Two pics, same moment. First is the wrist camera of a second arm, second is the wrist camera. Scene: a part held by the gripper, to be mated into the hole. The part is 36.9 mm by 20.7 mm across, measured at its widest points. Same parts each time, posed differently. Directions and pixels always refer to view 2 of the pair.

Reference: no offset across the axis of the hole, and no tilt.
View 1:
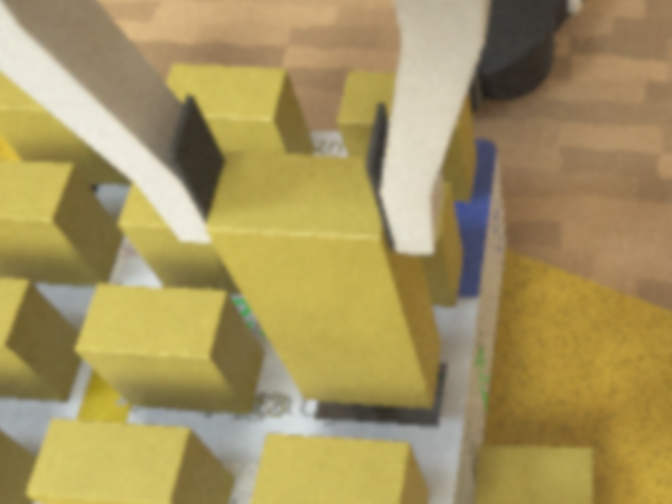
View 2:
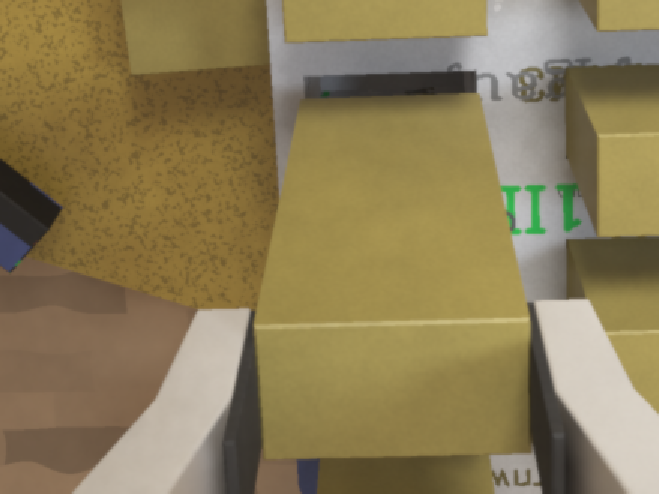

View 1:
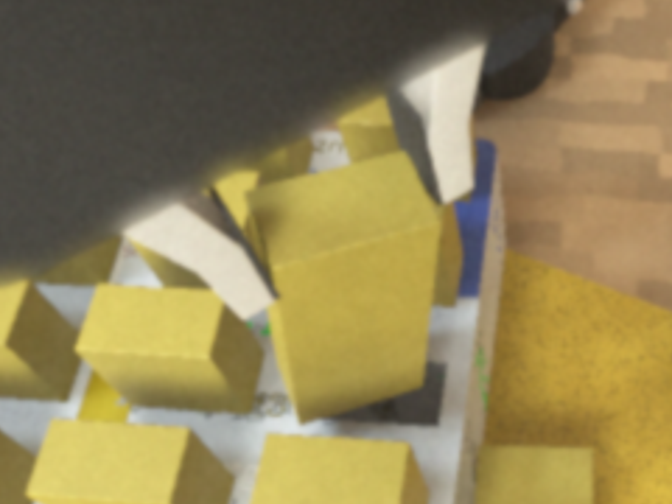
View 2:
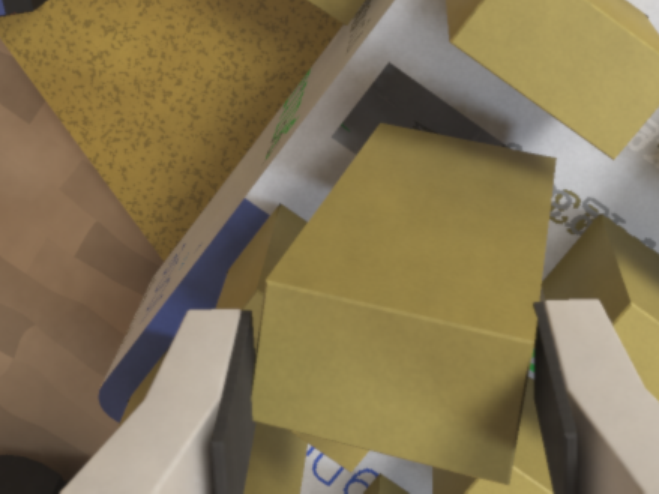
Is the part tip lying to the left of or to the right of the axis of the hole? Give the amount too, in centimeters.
Right, 0.60 cm

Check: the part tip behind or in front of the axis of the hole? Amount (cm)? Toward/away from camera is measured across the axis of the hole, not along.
Behind, 0.47 cm

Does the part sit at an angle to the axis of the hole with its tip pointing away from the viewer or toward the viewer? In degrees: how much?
Away, 6 deg
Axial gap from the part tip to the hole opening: 0.95 cm

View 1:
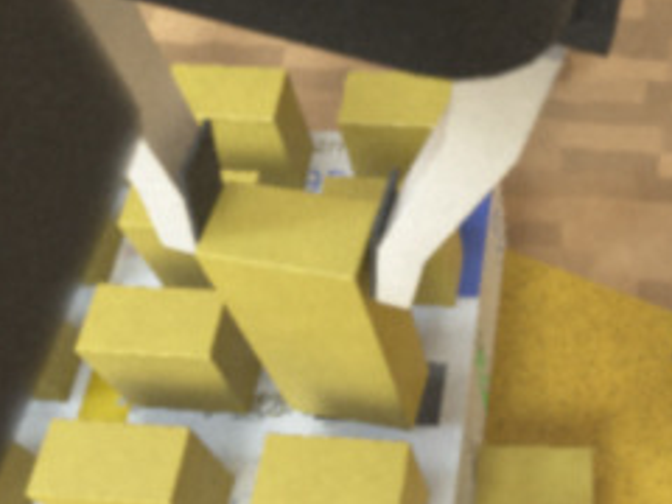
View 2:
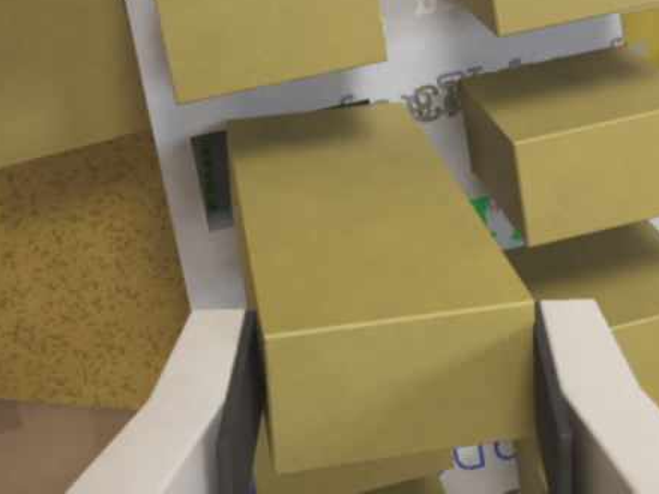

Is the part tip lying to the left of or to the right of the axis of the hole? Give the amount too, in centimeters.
Right, 0.61 cm

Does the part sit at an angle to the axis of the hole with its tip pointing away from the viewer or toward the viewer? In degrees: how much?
0 deg
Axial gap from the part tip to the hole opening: 0.02 cm

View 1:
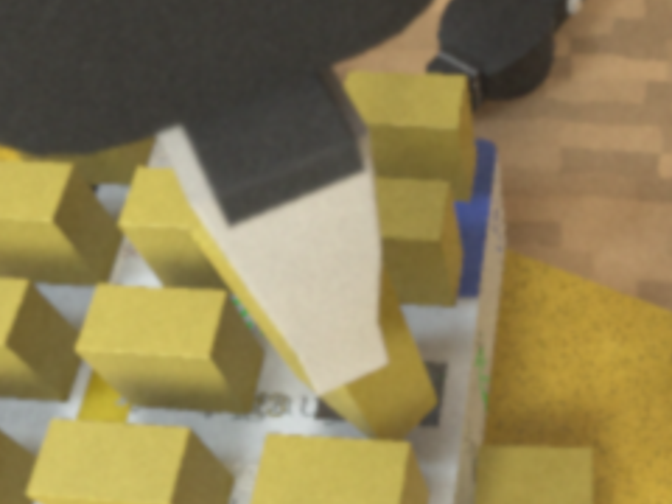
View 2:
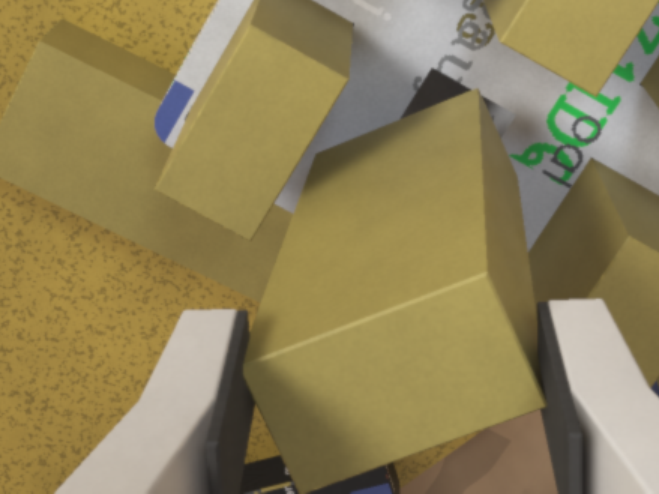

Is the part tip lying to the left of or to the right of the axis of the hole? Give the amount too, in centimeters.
Left, 0.29 cm

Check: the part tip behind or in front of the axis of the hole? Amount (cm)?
In front, 0.42 cm

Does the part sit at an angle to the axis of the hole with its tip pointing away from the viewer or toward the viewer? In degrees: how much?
Away, 3 deg
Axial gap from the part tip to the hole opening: 1.09 cm
